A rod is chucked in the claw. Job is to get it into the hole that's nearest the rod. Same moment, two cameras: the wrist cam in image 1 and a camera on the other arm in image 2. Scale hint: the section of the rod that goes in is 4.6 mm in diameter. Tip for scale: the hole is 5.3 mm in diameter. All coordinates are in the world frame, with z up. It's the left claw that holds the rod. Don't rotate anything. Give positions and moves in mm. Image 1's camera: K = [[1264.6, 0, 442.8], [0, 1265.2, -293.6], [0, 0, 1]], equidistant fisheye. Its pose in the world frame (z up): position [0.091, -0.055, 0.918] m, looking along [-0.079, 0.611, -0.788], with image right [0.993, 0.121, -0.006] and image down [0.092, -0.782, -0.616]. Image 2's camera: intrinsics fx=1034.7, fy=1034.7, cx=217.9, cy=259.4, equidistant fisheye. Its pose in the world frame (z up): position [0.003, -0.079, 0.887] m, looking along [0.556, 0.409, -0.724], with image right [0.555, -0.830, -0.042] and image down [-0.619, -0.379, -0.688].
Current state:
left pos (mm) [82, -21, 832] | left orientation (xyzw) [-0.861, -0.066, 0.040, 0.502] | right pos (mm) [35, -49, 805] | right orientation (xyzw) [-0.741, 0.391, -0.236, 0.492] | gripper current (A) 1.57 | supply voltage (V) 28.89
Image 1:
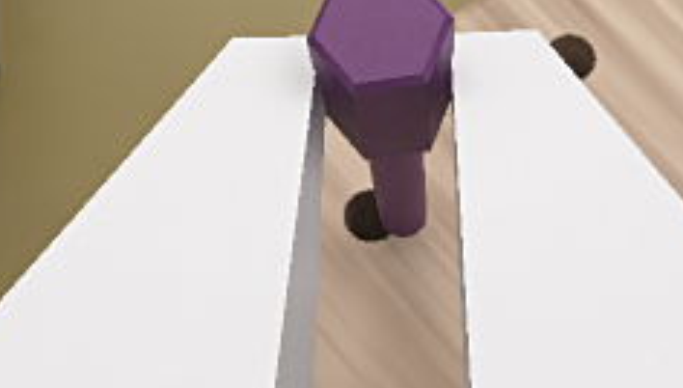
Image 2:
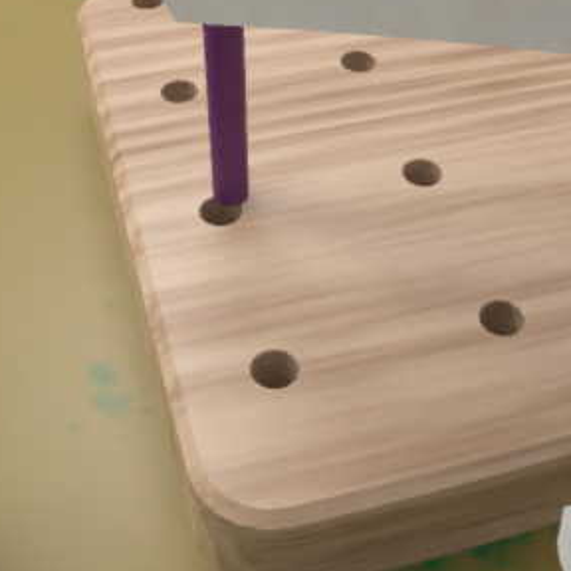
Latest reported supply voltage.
28.89 V
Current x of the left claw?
82
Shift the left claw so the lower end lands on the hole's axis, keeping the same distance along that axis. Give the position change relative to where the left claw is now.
[-3, 0, 0]
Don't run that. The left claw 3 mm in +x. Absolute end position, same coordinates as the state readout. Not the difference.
[85, -21, 832]
